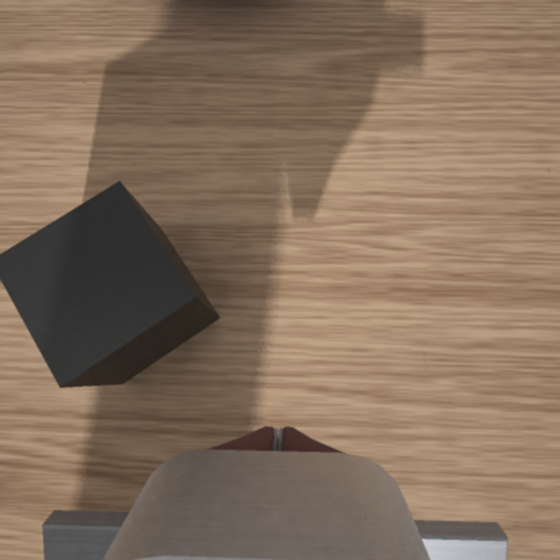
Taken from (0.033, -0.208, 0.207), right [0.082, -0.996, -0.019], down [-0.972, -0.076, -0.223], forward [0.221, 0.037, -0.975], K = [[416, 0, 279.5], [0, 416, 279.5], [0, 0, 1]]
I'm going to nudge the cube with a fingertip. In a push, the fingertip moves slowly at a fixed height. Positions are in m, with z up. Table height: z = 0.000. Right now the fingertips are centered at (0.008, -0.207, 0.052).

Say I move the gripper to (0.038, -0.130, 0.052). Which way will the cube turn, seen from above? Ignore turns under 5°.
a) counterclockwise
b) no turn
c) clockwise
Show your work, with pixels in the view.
The push goes from (278, 448) to (80, 344).
In the view, it goes mostly left.
The center of mass is at (121, 293). Projected to the push's height, it's at (97, 281).
The push's line passes below the center of mass.
Pushing left, below the center of mass, turns it clockwise.
Answer: c
